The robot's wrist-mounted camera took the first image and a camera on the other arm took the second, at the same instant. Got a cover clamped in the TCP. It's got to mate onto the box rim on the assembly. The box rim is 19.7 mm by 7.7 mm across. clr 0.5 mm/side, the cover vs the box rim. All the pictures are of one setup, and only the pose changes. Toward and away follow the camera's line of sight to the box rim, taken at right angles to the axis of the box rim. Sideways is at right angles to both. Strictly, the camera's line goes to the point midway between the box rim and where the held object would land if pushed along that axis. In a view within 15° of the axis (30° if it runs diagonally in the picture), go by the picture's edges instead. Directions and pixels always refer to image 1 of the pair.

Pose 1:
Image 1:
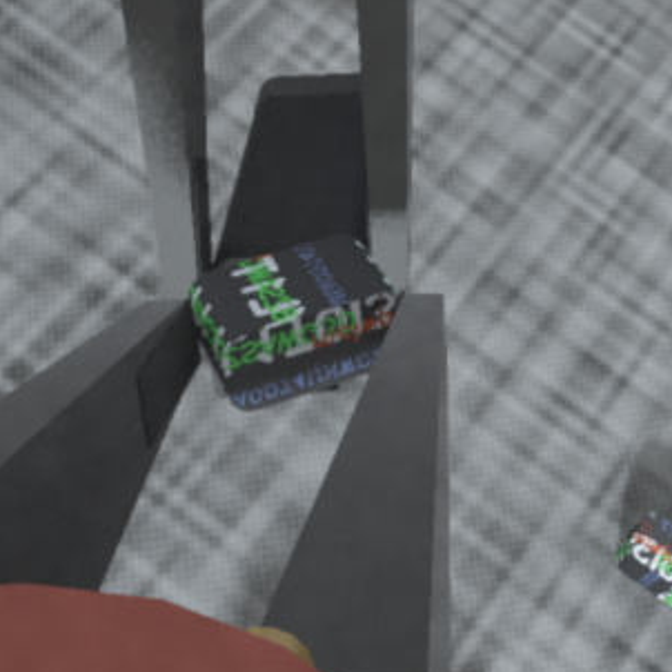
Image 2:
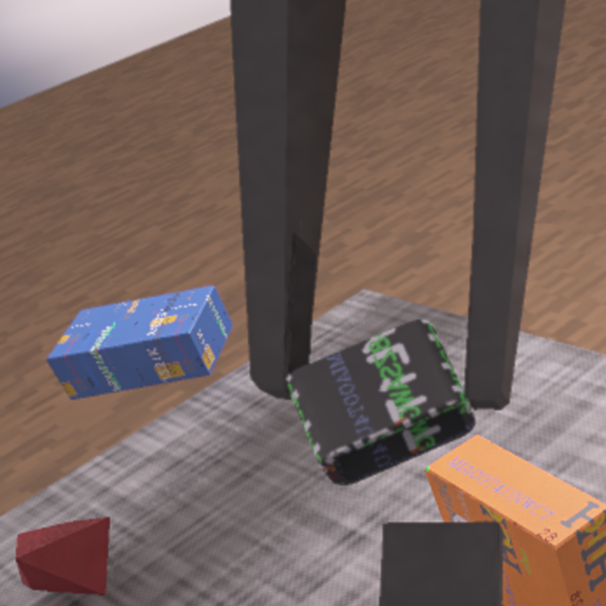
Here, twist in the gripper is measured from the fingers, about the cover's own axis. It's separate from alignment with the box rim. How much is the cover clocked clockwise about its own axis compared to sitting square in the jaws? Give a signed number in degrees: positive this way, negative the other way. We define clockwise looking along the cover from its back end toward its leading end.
2
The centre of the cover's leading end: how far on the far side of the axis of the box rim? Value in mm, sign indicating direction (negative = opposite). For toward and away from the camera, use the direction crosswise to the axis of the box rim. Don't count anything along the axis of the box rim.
-20
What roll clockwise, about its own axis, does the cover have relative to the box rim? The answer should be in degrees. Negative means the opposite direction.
0

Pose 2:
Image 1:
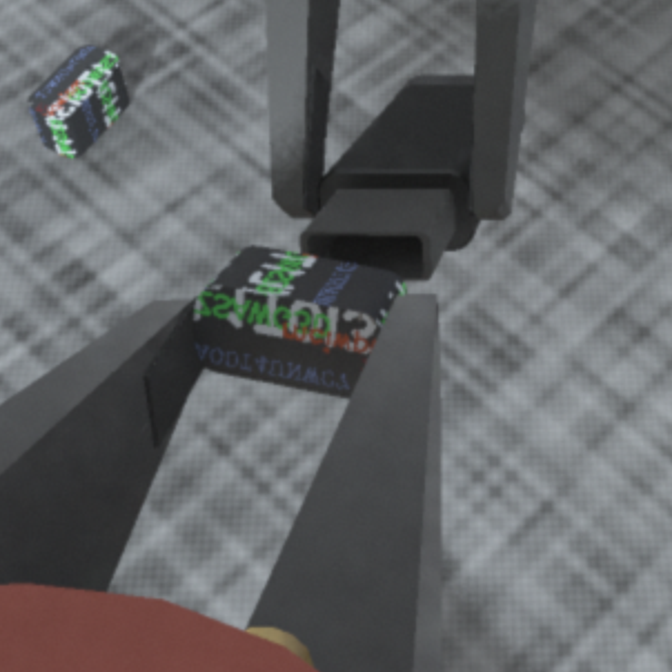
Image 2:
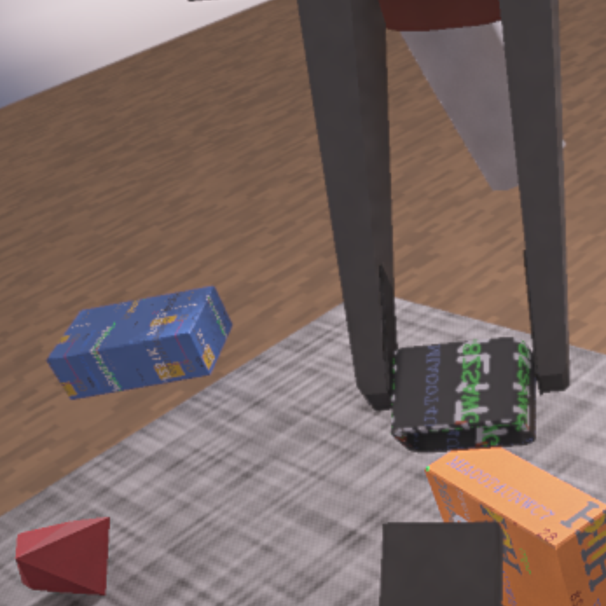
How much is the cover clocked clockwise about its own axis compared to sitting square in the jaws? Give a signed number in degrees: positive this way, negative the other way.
11
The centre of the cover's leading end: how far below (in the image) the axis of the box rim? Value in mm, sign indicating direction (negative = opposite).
0
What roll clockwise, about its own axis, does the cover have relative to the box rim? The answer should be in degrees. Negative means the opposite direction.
11

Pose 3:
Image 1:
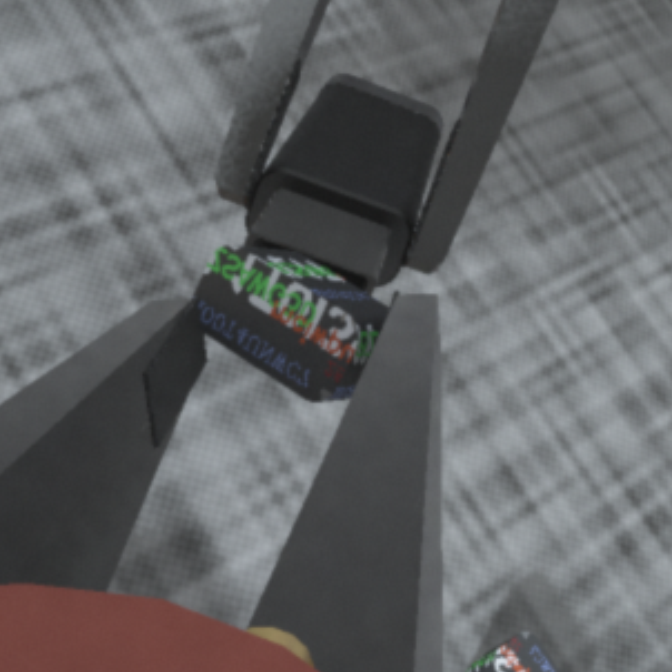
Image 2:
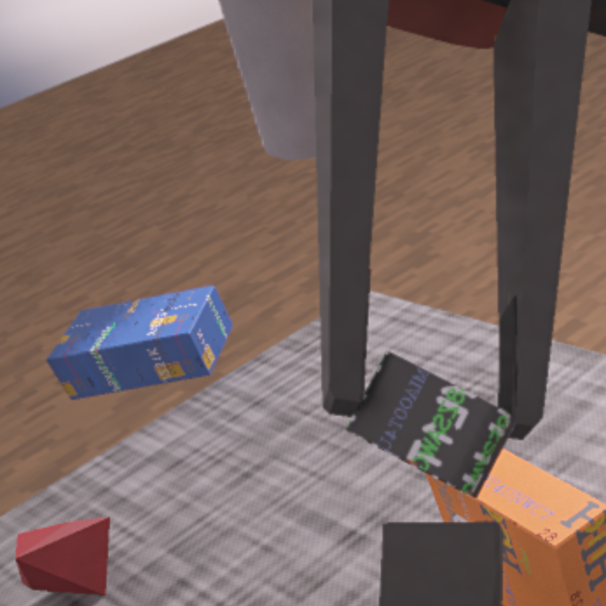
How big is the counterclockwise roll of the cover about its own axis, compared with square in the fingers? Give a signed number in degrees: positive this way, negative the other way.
-30
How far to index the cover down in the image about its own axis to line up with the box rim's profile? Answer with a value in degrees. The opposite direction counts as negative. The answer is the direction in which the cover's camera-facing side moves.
-2

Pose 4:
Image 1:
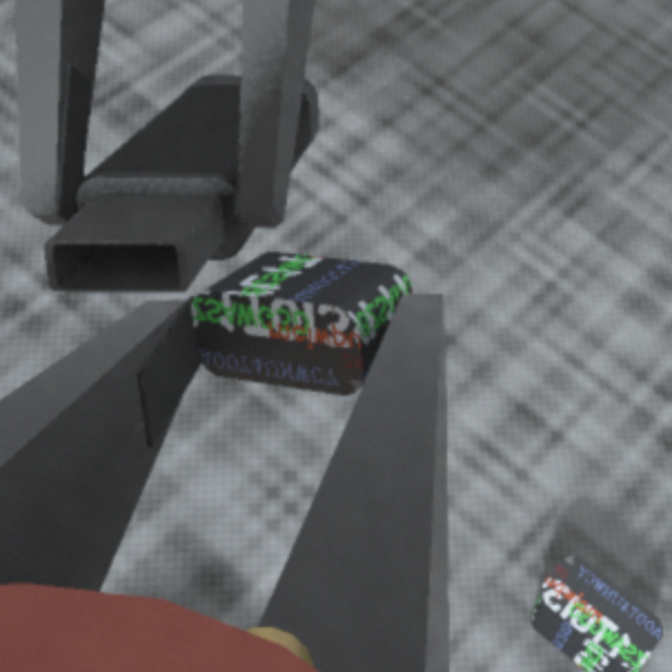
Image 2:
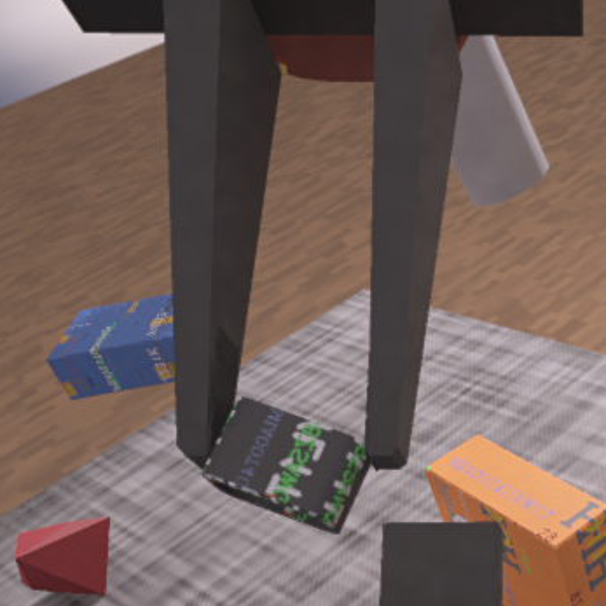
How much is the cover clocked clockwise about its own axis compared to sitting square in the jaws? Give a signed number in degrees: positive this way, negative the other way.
0
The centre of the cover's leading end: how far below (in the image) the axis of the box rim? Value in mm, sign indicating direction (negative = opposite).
3
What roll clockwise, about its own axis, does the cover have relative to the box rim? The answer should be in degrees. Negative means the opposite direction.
-2

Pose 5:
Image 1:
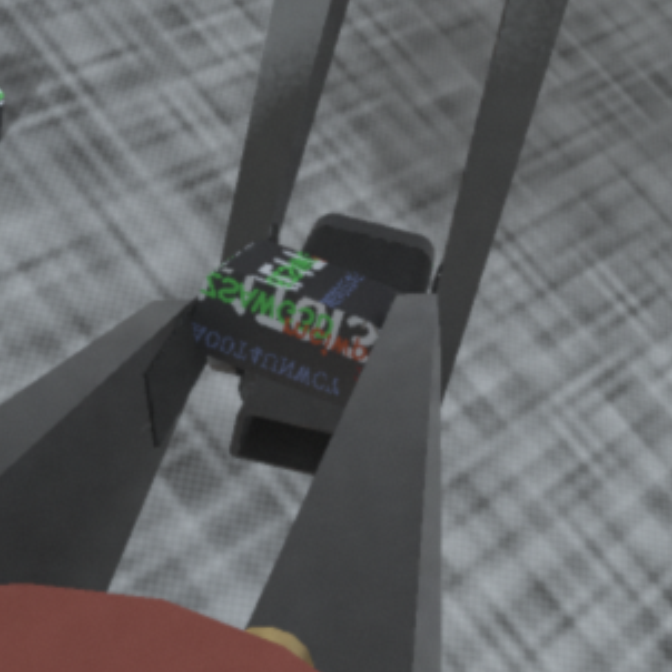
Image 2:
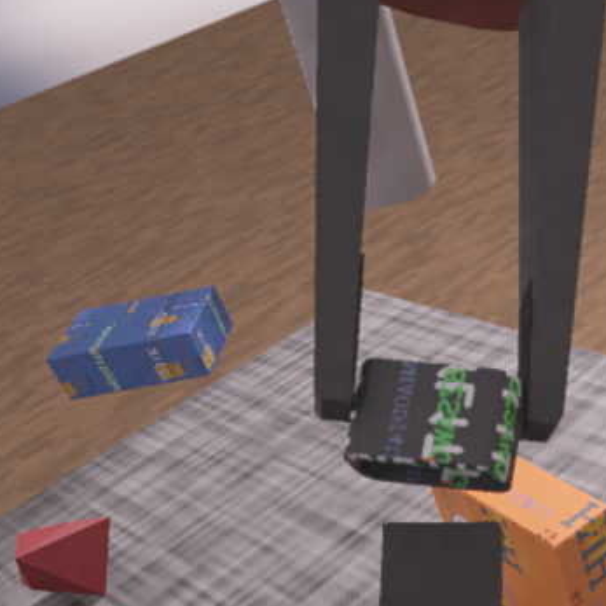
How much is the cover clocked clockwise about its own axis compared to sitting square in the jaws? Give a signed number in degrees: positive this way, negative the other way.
21
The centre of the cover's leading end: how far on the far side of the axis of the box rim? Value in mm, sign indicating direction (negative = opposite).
-22
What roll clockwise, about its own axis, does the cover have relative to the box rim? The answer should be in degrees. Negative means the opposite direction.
5

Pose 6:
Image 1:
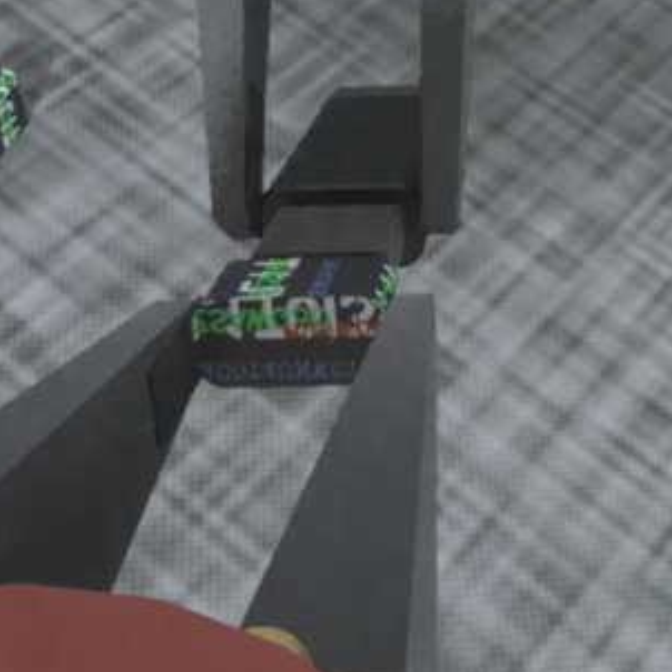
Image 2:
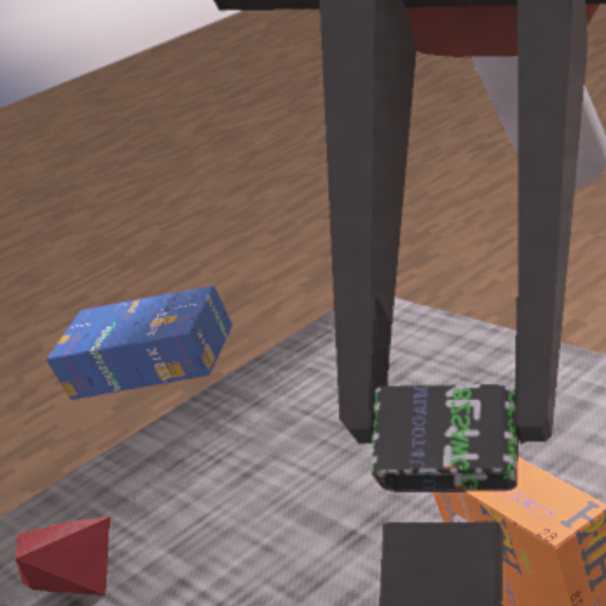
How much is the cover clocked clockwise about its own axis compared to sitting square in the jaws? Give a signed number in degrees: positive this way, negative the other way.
0
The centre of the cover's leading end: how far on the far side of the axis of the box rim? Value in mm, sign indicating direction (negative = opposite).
0
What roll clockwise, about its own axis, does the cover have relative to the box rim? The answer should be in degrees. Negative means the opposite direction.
0
